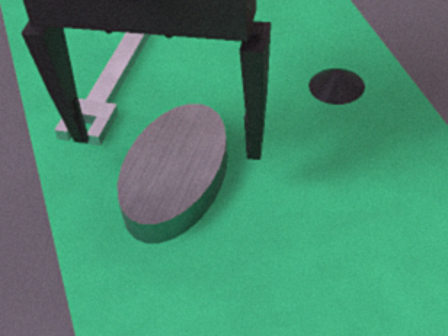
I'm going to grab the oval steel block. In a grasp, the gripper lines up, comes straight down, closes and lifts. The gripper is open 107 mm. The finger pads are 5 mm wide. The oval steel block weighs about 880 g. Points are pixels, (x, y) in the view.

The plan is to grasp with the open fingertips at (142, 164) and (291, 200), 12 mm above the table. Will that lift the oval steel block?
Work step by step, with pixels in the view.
Way in: a finger hits the oval steel block at (141, 154).
Answer: No
